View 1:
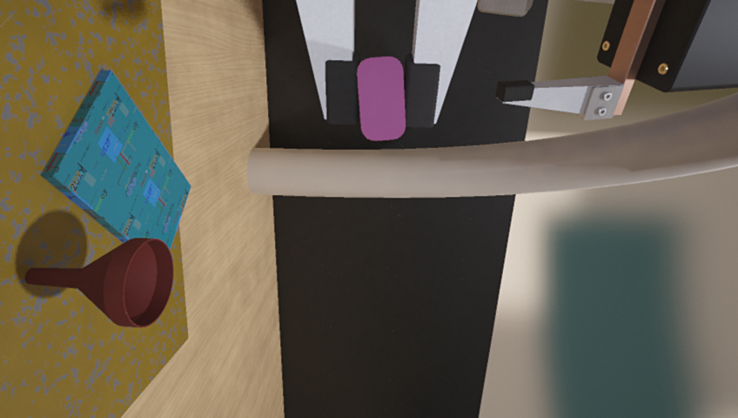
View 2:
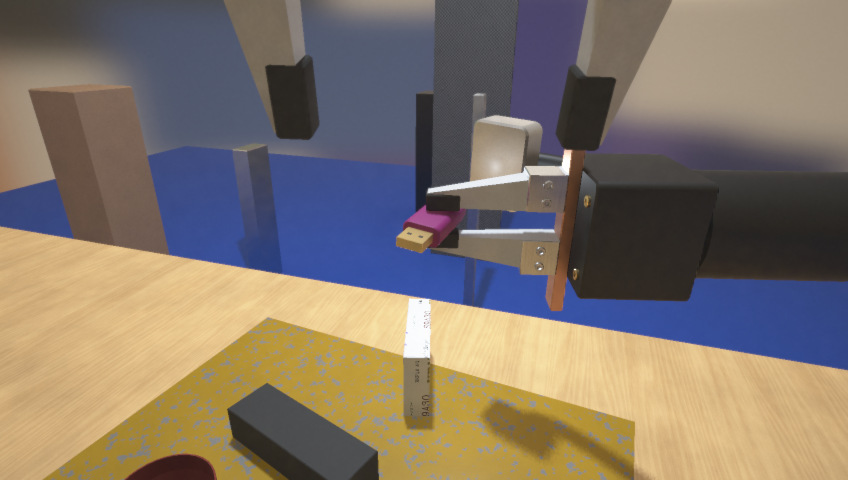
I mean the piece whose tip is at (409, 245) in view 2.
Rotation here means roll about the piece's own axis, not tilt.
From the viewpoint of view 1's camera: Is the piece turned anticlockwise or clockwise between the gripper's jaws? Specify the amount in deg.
anticlockwise, 6 degrees
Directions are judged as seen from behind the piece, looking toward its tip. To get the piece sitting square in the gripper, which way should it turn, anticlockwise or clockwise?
clockwise
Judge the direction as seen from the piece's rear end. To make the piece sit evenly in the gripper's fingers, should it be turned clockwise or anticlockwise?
clockwise
